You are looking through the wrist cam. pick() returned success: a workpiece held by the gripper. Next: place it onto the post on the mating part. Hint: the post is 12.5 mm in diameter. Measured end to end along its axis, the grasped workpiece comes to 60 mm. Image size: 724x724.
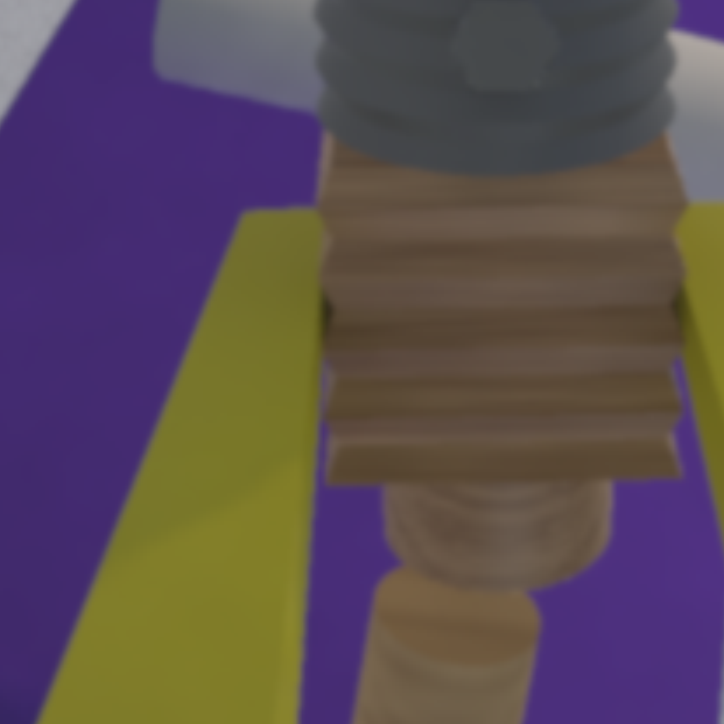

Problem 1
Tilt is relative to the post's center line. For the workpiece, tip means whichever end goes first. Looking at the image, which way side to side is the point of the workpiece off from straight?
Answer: Right
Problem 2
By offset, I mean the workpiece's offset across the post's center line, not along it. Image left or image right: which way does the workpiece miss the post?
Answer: Image right
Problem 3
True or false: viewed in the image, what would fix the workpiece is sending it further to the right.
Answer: False
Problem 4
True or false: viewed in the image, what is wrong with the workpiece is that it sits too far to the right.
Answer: True
